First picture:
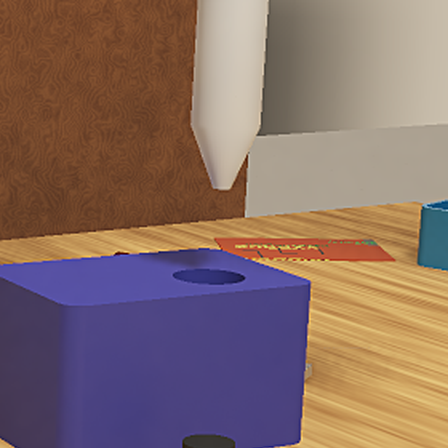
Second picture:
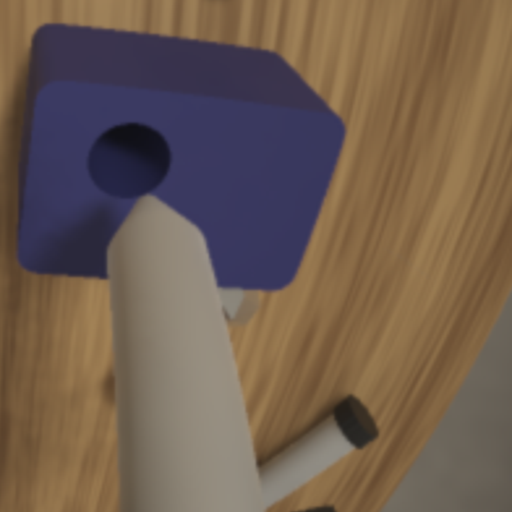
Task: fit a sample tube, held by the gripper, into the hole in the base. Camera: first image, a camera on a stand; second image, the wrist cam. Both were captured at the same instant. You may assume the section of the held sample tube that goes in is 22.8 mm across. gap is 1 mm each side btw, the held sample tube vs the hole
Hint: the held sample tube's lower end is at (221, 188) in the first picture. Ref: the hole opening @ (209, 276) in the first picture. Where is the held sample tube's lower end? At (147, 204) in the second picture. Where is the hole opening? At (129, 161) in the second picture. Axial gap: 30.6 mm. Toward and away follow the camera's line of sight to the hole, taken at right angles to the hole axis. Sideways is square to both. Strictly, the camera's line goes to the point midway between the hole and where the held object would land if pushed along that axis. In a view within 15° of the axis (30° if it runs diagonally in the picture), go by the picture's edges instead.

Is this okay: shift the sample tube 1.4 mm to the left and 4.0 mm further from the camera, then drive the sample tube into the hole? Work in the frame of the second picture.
Not yet. Swing the sample tube's tail end 3° to the right, pivoting on its leading end. Then make that move, and slide it straight in.
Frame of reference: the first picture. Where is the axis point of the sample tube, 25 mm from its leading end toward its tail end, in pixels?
(226, 112)
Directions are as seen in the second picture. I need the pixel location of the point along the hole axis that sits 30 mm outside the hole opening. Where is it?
(145, 217)
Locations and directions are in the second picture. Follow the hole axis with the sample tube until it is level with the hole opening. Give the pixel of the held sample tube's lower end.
(130, 148)
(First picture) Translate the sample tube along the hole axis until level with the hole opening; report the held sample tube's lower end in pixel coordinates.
(216, 279)
